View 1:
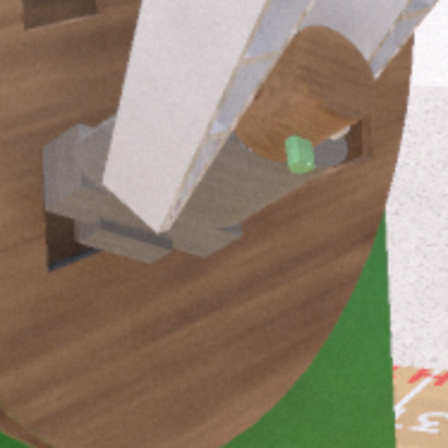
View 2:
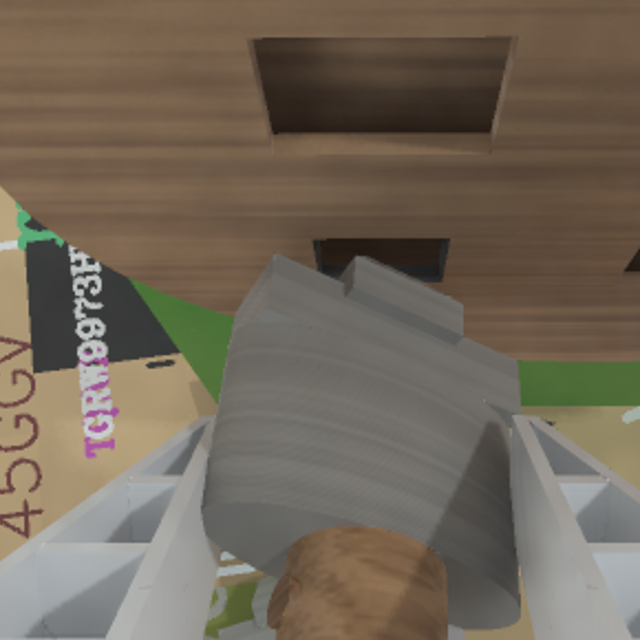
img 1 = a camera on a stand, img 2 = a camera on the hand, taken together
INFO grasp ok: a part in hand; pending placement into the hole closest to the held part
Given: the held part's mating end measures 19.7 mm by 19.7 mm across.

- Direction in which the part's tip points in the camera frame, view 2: [0.04, -0.72, 0.70]
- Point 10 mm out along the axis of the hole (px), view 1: (113, 216)
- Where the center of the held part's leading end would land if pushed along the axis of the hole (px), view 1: (77, 221)
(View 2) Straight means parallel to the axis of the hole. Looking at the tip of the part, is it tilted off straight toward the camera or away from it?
Away
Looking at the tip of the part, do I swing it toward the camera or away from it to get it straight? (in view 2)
Toward
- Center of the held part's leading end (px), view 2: (380, 292)
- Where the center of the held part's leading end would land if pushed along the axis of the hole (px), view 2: (380, 266)
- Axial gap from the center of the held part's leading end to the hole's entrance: 4.6 mm
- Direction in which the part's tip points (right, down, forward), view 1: [-0.67, 0.50, 0.55]
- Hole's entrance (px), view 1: (77, 211)
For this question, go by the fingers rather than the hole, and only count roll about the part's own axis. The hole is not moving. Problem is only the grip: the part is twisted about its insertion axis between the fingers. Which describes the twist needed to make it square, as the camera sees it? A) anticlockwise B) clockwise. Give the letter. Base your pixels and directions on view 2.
A
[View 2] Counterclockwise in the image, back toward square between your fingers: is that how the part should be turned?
Yes
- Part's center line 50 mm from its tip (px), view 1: (248, 126)
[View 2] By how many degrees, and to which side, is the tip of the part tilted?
2° to the right
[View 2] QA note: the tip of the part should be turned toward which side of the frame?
Left
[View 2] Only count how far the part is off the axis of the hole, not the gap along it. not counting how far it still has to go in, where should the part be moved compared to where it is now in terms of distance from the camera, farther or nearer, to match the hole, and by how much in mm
nearer, 2.2 mm
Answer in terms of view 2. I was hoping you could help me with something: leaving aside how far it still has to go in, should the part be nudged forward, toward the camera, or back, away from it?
forward
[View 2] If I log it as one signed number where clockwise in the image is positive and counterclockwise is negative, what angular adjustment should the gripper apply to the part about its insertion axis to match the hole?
-29°
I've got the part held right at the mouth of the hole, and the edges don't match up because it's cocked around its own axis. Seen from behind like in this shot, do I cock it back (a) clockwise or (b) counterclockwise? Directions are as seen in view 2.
b
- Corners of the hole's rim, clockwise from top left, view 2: (316, 240), (445, 240), (438, 280), (323, 281)
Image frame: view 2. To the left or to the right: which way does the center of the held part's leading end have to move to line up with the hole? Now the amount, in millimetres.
0.0 mm
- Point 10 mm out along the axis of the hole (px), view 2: (381, 319)
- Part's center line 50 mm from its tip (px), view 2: (368, 541)
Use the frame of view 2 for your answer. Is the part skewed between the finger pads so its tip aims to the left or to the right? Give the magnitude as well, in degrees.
Right, 2°
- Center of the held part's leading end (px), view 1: (93, 223)
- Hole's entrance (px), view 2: (380, 261)
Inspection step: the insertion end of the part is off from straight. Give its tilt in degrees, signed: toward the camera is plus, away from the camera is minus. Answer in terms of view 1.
-12°
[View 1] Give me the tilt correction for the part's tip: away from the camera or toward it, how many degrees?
Toward the camera, 12°
